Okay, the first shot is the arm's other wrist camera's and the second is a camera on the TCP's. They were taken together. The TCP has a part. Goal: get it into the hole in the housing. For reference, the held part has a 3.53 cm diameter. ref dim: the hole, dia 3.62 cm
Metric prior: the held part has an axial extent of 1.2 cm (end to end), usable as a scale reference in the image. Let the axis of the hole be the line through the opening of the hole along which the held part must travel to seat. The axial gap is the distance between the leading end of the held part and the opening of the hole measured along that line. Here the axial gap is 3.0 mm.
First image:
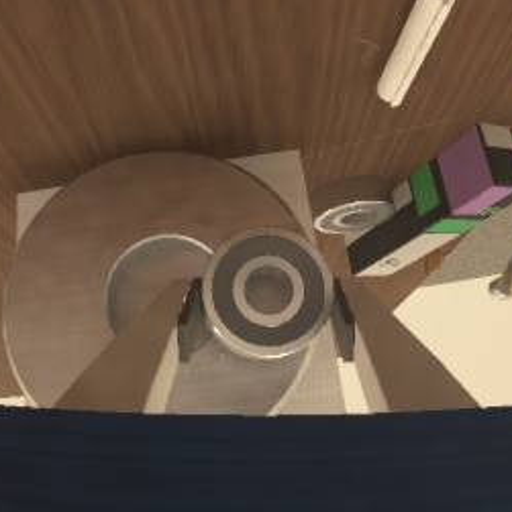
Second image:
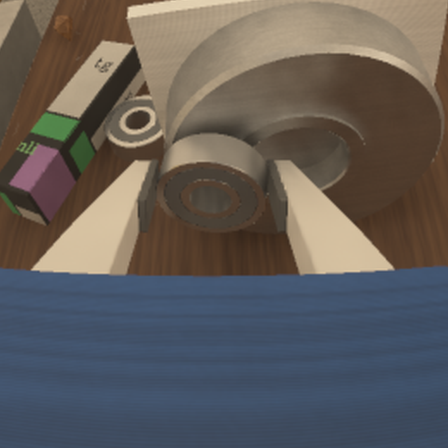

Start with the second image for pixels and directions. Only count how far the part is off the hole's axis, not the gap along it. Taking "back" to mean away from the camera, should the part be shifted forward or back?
back
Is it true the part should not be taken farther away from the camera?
No
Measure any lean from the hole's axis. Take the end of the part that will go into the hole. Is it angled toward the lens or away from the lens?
Away from the lens
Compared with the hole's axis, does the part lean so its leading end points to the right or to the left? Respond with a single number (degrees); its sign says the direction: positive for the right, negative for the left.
8
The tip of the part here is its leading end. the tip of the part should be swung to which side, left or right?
left
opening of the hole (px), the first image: (165, 295)
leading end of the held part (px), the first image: (263, 297)
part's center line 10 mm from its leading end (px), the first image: (267, 291)
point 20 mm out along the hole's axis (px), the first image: (151, 277)
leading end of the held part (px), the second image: (214, 172)
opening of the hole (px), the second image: (297, 165)
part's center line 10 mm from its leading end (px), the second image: (211, 195)
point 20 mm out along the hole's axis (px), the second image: (305, 214)
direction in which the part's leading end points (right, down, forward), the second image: [0.11, -0.66, 0.74]
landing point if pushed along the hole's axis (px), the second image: (214, 165)
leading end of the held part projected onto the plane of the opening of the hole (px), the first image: (263, 299)
